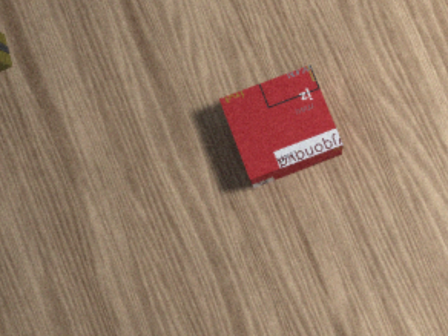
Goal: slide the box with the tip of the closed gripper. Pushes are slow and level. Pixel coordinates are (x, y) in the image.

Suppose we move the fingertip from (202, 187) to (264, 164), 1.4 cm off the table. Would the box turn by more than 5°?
Yes.
